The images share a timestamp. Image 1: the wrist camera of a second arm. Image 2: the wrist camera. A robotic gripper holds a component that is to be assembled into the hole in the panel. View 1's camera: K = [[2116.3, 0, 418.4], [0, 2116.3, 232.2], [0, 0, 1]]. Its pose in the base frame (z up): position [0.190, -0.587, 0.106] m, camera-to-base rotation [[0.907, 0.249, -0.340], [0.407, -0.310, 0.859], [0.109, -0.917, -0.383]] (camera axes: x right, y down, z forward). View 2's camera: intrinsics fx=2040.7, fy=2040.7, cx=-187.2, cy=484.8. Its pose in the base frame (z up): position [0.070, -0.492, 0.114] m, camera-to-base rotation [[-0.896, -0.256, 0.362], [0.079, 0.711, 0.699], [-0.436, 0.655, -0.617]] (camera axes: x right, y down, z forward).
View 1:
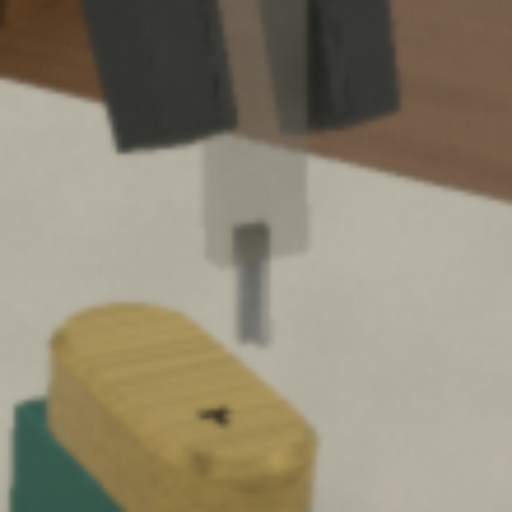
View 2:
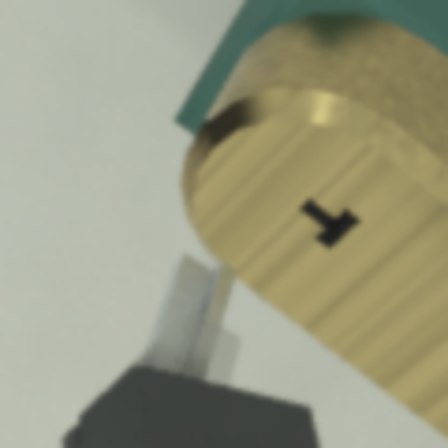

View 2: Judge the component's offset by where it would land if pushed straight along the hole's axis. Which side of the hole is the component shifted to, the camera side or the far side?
The camera side, 1.1 mm.

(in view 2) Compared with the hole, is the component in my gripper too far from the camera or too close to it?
It's too close to the camera.

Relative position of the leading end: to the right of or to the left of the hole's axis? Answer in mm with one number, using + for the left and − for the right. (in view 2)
6.1

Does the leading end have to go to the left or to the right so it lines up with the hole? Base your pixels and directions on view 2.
right

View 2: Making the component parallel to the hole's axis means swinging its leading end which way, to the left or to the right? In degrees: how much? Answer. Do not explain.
7 degrees right

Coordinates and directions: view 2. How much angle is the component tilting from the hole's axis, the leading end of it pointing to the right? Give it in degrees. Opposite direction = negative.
-7
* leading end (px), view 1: (258, 342)
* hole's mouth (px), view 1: (218, 417)
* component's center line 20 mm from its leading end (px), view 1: (255, 163)
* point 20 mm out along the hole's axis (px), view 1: (232, 253)
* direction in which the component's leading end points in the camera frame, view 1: [-0.01, 0.95, 0.32]
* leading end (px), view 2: (201, 270)
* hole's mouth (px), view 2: (324, 219)
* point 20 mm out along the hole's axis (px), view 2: (240, 392)
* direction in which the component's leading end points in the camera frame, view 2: [0.32, -0.70, 0.64]
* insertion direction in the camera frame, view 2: [0.44, -0.66, 0.62]
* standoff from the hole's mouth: 12.0 mm
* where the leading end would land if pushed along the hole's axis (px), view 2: (254, 172)
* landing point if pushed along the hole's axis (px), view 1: (249, 441)
